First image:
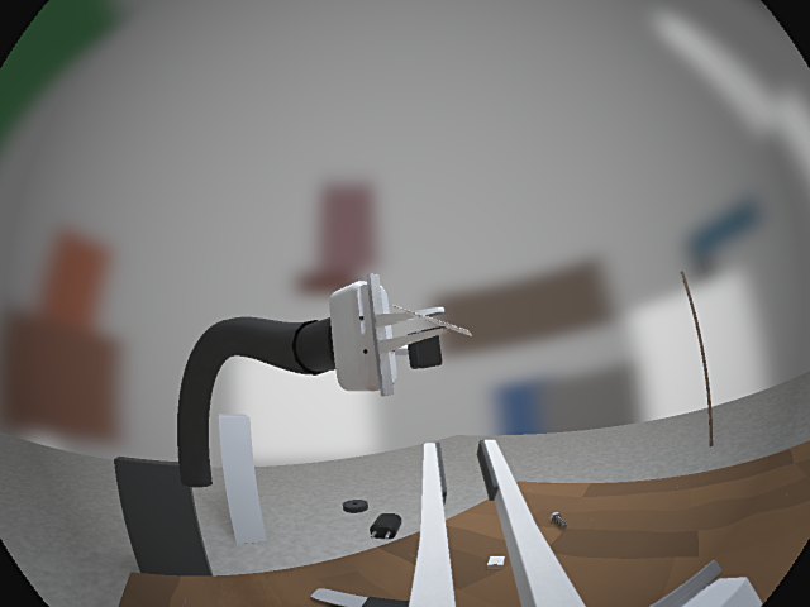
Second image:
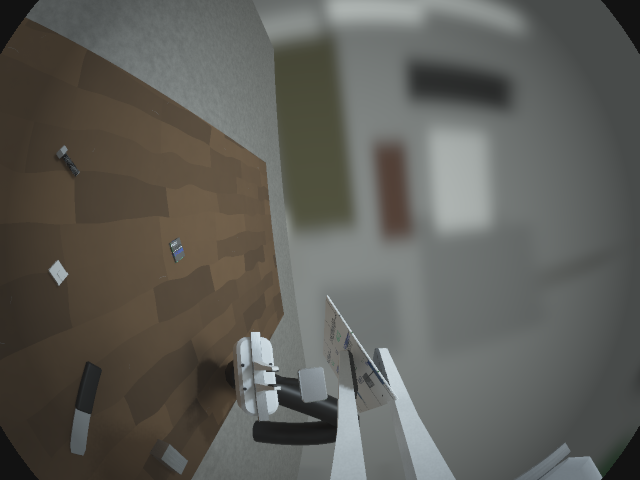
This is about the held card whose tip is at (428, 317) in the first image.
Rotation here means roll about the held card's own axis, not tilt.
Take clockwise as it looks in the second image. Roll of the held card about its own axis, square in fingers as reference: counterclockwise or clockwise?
counterclockwise
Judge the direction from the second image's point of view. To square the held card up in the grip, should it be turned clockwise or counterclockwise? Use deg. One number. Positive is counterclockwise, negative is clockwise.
-28
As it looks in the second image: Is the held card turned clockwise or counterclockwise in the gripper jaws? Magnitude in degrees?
counterclockwise, 28°
